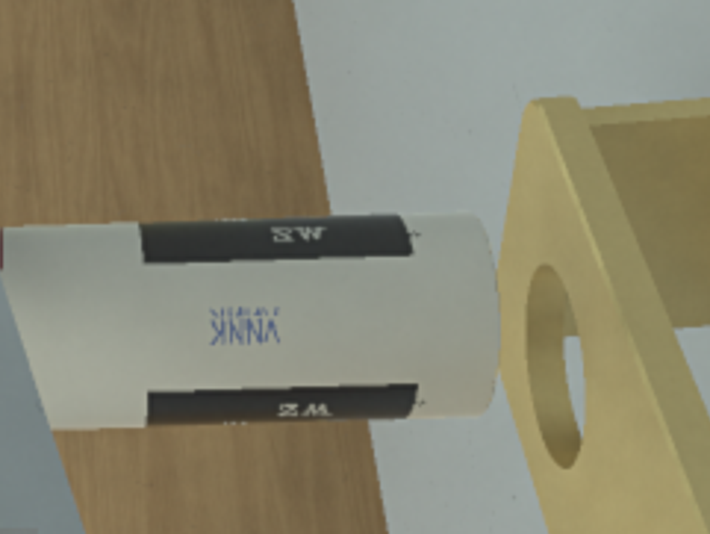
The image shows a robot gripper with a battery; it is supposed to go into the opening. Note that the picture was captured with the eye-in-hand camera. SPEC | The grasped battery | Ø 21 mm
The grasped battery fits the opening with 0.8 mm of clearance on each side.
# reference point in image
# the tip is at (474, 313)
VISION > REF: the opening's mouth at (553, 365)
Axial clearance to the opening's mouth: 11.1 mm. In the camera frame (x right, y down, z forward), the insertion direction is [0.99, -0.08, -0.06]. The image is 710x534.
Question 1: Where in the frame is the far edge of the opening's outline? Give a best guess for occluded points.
(527, 366)
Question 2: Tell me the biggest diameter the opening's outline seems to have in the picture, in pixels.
206
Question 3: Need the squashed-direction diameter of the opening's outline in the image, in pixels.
56
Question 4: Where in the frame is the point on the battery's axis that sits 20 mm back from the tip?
(277, 320)
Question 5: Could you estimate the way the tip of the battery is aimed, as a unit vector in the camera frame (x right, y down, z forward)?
[1.00, -0.03, -0.03]
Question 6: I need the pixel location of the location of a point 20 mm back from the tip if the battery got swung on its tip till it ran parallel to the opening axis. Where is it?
(277, 329)
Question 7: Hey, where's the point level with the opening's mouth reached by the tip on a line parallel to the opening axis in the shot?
(584, 305)
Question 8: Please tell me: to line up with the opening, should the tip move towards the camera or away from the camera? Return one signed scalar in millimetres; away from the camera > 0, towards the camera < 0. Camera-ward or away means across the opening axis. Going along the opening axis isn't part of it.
14.2
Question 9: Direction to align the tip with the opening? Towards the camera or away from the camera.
away
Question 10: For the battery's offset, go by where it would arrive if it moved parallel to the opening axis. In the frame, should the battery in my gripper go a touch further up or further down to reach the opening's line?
down
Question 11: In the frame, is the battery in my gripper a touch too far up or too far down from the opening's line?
up
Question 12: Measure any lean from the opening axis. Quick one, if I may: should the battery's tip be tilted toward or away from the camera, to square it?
Toward
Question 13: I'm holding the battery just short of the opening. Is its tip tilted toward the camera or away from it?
Away from the camera.
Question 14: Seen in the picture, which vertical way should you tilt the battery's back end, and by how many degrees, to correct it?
Down, 3°
